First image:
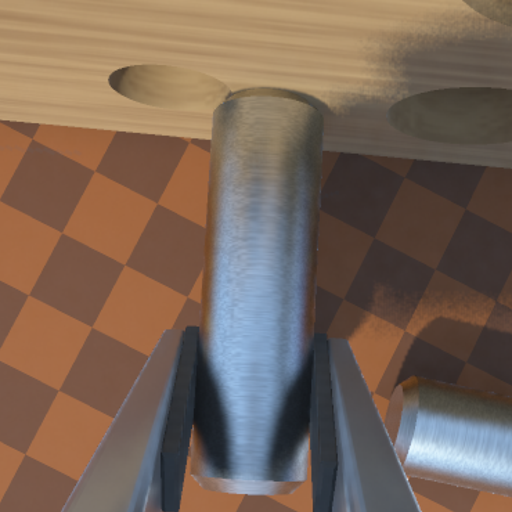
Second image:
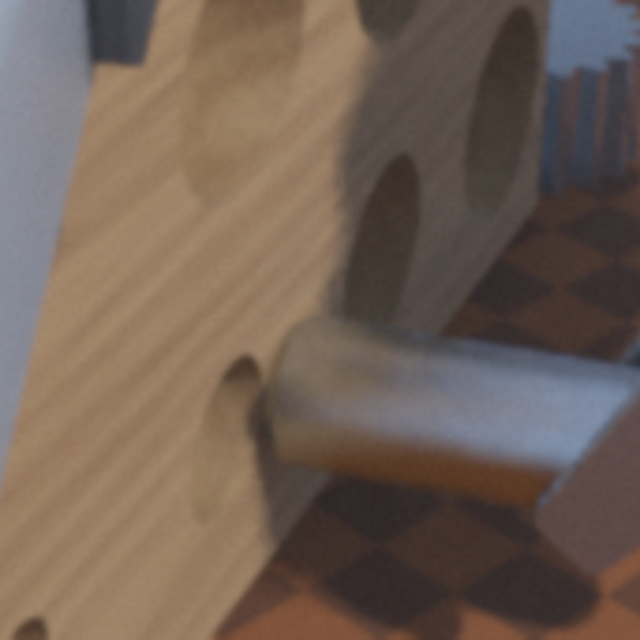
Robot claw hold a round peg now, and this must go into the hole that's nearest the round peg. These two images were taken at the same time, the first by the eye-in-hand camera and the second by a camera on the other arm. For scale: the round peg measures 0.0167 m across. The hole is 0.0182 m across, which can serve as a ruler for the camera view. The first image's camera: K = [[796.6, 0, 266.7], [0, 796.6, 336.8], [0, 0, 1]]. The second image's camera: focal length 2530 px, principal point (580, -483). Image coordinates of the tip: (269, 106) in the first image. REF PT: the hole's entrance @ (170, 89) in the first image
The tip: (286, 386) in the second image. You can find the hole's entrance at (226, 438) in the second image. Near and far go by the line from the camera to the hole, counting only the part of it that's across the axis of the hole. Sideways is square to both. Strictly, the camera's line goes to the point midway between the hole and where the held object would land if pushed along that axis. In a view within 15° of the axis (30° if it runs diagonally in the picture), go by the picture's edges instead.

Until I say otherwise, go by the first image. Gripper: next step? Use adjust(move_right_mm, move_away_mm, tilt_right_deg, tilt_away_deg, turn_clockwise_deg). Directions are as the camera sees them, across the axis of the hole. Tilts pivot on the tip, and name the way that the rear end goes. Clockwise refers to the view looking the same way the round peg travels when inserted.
adjust(-14.7, -1.0, -1, 4, 0)
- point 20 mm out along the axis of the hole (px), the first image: (158, 223)
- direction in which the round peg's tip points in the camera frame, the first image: [0.05, -0.99, 0.11]
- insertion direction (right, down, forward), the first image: [0.08, -1.00, 0.05]
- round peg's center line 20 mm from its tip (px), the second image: (449, 415)
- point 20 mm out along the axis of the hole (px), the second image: (395, 483)
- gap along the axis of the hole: 0.6 mm
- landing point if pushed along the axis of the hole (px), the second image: (282, 385)
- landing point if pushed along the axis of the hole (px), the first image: (269, 102)
